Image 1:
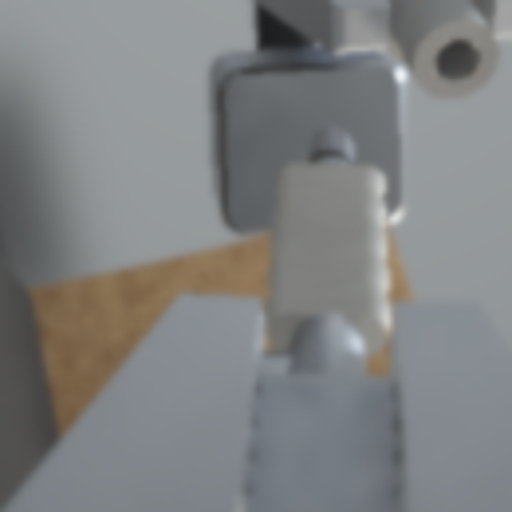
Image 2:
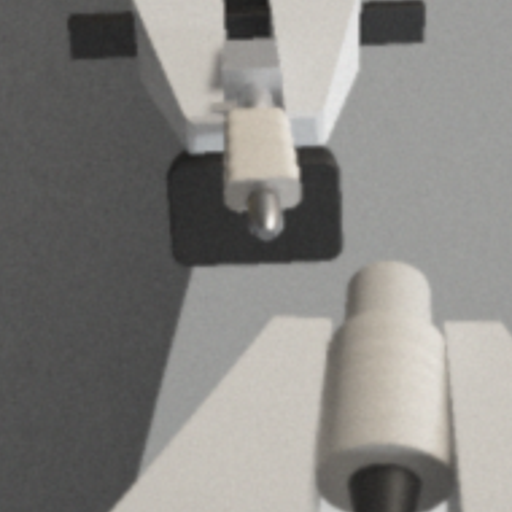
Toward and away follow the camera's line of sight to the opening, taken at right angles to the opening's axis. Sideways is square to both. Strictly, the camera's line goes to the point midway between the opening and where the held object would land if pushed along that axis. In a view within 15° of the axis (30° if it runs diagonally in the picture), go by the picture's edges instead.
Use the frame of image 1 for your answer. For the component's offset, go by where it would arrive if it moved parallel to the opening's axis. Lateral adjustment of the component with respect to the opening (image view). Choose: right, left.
Right

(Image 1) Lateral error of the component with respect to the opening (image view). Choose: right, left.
Left

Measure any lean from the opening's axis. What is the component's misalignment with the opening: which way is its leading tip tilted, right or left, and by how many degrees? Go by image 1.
Right, 11 degrees
